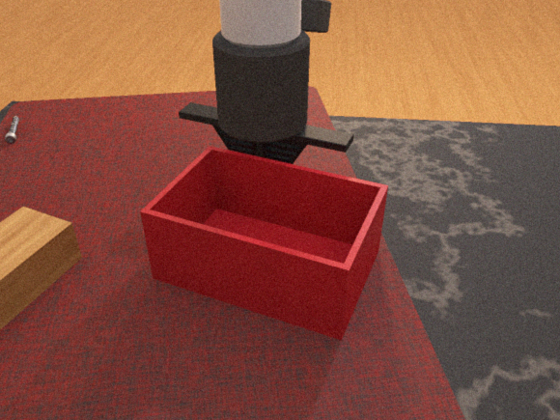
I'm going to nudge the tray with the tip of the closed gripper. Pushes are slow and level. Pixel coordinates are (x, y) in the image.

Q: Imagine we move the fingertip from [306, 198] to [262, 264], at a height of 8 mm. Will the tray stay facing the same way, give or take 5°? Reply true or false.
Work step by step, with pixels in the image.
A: In the image, it goes mostly down.
The center of mass is at [268, 240]. Projected to the push's height, it's at [268, 255].
The push's line passes through the center of mass.
Pushing down, through the center of mass, slides it with almost no turn.
Answer: true
